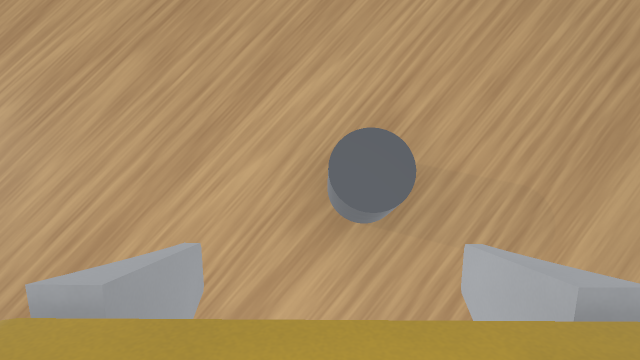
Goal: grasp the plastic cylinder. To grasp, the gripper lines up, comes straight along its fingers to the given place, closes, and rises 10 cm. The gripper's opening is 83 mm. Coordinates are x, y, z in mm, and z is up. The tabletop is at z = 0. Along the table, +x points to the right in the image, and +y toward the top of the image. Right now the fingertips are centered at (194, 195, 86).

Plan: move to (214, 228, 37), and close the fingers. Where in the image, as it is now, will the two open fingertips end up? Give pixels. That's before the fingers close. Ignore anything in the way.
(283, 191) and (467, 192)

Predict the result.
It's held firmly, and lifts cleanly.
